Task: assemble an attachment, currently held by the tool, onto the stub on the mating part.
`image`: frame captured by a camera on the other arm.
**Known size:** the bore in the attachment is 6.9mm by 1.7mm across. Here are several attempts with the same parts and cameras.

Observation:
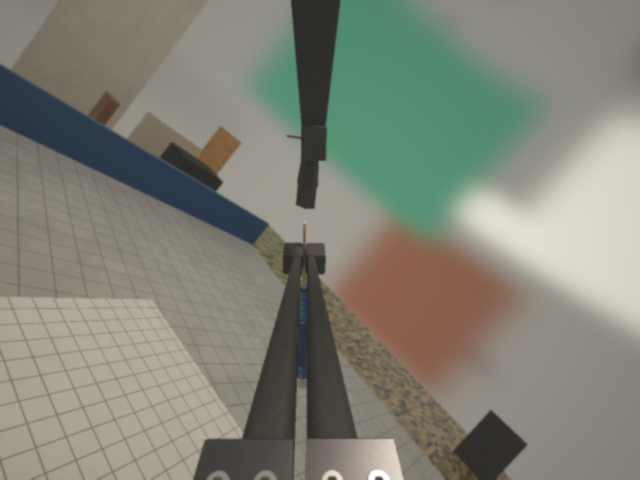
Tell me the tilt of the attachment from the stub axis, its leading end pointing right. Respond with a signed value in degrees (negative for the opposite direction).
-5
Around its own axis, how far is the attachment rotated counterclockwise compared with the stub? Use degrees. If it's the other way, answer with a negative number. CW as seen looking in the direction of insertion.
+24
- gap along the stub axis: 8.5 mm

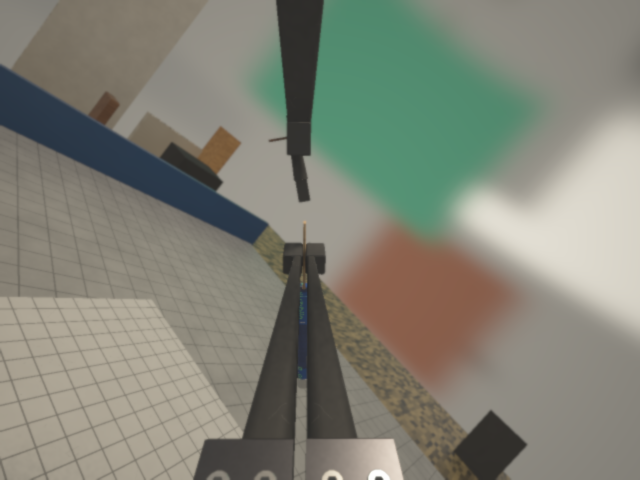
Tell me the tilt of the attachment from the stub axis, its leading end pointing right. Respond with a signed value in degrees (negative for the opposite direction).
+10
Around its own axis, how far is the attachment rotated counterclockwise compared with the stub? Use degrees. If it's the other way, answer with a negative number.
-2
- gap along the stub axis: 10.7 mm

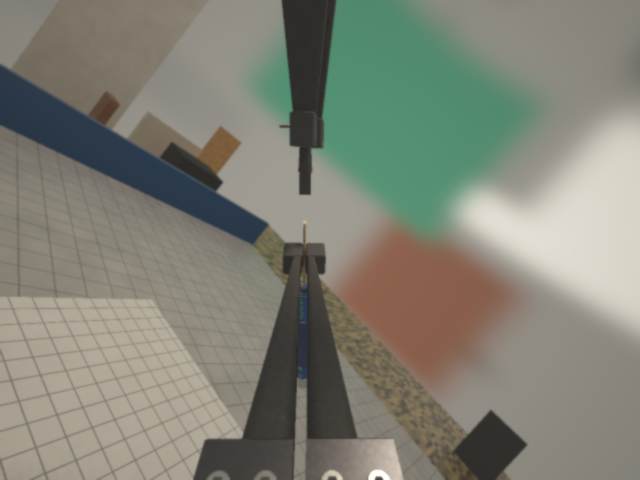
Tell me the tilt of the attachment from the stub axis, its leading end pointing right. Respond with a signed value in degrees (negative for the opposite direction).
0
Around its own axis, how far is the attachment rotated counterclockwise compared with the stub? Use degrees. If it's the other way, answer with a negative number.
0
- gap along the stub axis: 14.4 mm
